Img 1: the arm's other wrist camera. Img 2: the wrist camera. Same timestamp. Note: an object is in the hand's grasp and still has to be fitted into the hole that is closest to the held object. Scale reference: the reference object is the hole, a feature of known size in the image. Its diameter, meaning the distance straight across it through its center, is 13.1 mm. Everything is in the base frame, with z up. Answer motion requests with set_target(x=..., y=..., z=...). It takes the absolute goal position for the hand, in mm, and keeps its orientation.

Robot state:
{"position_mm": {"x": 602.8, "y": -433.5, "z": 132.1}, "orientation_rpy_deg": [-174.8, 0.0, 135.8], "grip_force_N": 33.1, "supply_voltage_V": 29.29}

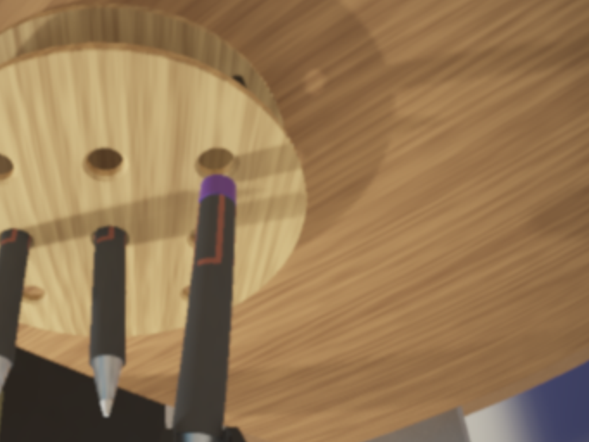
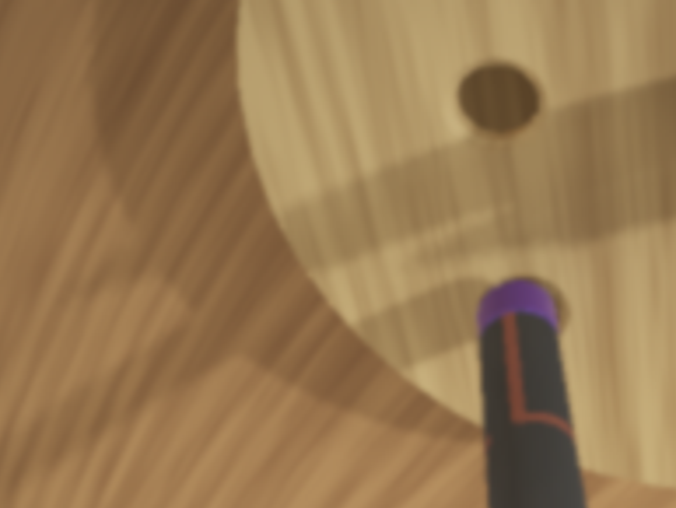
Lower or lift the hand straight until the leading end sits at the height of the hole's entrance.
set_target(x=602.8, y=-433.5, z=125.6)
